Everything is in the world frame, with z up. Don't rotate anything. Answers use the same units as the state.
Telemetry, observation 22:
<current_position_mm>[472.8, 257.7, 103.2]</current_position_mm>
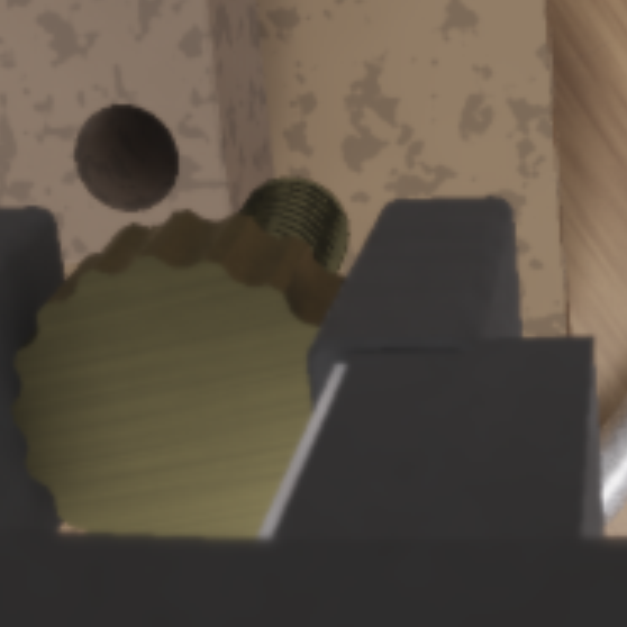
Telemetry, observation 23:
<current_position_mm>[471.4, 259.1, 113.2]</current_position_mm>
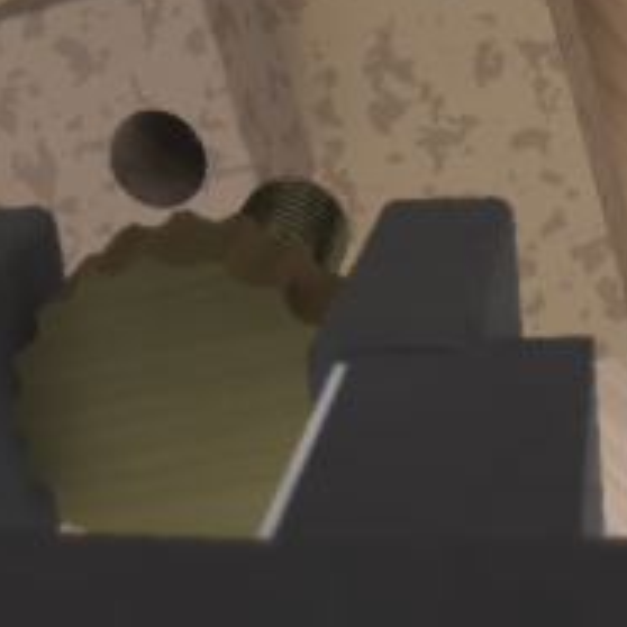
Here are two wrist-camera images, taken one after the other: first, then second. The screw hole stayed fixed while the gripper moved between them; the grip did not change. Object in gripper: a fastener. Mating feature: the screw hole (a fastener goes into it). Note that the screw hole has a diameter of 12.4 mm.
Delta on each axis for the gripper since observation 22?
[-1.4, 1.4, 10.0]
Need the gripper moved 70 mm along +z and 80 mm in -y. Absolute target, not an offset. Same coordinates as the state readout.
[471.4, 179.1, 183.2]
